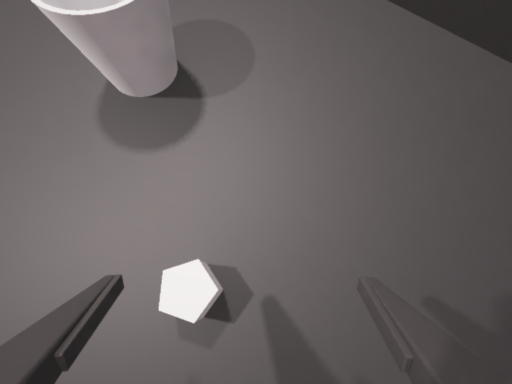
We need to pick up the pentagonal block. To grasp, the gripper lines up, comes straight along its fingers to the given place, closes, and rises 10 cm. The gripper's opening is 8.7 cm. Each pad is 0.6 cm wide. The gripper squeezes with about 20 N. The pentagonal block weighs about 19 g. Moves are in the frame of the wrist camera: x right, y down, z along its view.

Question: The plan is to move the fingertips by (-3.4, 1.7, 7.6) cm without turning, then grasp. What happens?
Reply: It's held firmly, and lifts cleanly.

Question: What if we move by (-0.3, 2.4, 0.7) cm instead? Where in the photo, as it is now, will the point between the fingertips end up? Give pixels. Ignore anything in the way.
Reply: (234, 334)
